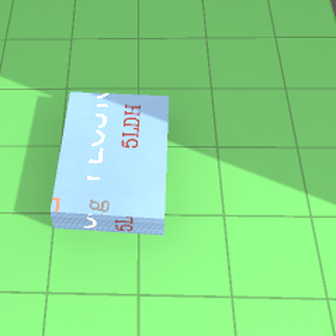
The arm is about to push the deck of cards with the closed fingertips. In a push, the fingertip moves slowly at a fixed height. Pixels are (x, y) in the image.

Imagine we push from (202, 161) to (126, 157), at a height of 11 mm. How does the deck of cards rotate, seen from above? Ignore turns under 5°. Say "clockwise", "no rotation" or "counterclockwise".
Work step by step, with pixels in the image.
In the image, it goes mostly left.
The center of mass is at (113, 158).
The push's line passes through the center of mass.
Pushing left, through the center of mass, slides it with almost no turn.
Answer: no rotation
